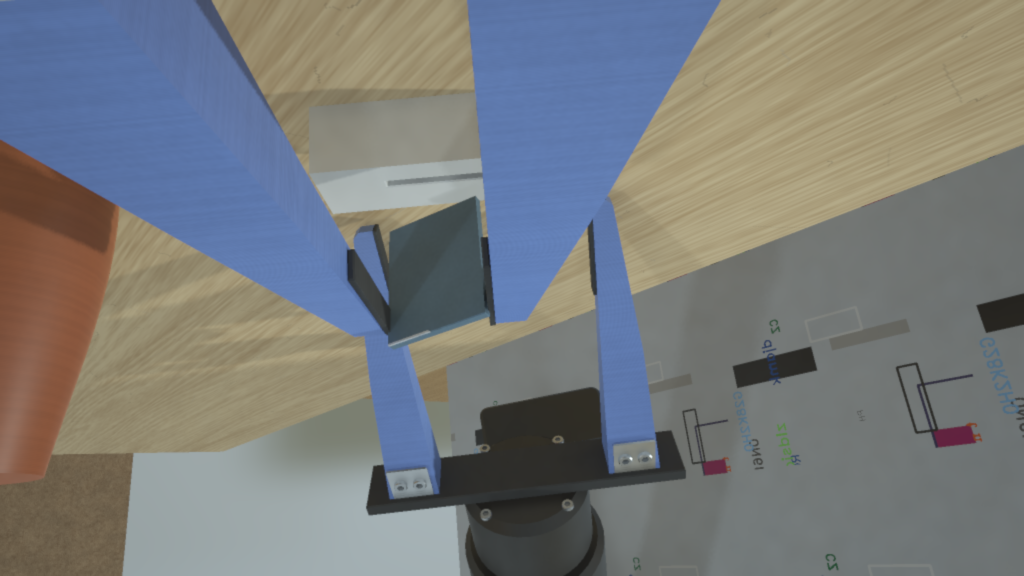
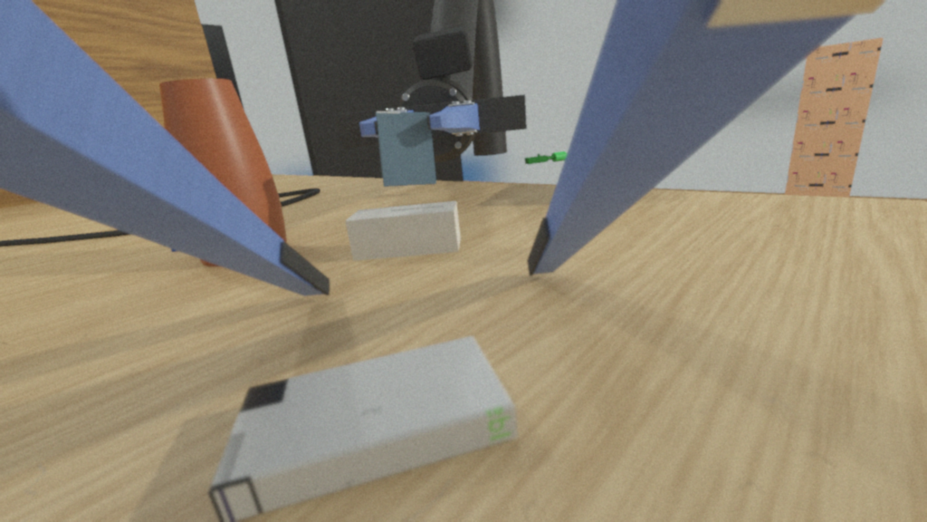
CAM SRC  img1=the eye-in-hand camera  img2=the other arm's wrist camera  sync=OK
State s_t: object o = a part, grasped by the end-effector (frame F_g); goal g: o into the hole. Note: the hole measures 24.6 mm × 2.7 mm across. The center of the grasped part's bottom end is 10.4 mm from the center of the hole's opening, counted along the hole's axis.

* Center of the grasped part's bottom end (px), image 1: (433, 215)
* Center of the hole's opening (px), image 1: (436, 179)
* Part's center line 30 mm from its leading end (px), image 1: (437, 324)
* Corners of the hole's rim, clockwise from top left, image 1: (385, 181), (486, 172), (486, 178), (387, 187)
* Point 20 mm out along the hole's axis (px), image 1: (441, 254)
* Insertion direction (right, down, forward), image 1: [-0.09, -0.94, 0.32]
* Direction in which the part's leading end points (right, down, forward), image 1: [-0.09, -0.83, 0.55]
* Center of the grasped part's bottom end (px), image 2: (410, 185)
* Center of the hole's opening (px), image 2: (415, 208)
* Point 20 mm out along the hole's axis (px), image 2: (409, 163)
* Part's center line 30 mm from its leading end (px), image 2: (403, 117)
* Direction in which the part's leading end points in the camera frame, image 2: [0.09, 0.99, 0.09]
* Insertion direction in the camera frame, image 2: [0.10, 0.94, 0.33]
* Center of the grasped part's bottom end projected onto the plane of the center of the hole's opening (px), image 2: (413, 207)
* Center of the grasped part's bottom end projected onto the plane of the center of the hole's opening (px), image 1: (431, 177)
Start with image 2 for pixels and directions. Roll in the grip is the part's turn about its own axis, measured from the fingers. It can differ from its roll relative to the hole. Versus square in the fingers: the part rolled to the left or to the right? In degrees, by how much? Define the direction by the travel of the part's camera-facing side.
Right, 25°
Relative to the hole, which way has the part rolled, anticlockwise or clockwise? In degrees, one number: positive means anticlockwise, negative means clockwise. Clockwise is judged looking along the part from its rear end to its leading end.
25
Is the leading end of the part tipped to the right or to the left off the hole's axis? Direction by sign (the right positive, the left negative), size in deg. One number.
-2
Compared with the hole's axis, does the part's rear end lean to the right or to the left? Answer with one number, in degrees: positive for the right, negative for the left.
2
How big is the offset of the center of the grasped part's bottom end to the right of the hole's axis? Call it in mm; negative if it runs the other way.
-1.0
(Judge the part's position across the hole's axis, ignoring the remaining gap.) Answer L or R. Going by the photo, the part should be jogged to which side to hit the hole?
R
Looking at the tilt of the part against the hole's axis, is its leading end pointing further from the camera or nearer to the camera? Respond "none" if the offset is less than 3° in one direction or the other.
Nearer
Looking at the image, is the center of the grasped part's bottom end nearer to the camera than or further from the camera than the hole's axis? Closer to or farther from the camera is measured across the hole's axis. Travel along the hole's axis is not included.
Further
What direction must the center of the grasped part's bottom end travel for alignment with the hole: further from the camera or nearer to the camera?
Nearer
